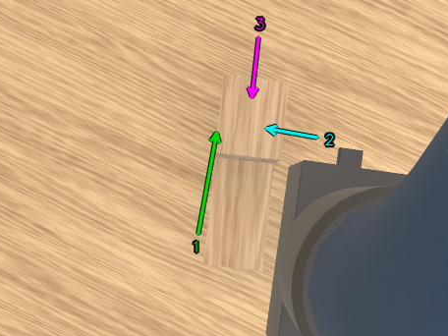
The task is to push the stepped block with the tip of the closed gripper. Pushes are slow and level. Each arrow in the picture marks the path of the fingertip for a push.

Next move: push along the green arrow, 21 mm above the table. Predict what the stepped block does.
It slides, and turns clockwise by about 30° (seen from above).
